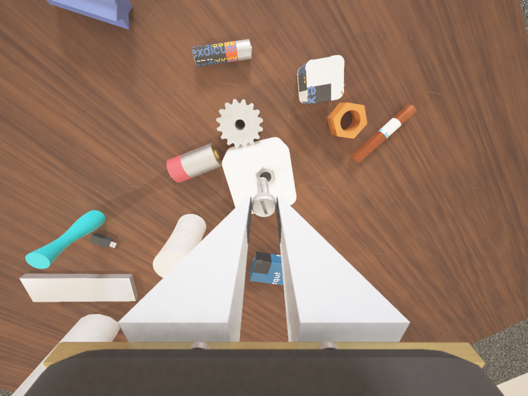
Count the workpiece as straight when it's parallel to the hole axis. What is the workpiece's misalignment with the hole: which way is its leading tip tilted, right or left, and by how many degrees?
Right, 4 degrees
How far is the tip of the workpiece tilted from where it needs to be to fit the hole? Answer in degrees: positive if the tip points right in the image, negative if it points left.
+4°
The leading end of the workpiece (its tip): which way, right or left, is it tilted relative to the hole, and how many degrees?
Right, 4°
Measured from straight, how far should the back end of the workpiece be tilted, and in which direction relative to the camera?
7°, toward the camera
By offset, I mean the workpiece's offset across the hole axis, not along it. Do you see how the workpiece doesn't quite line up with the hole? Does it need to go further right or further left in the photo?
It needs to go further right.
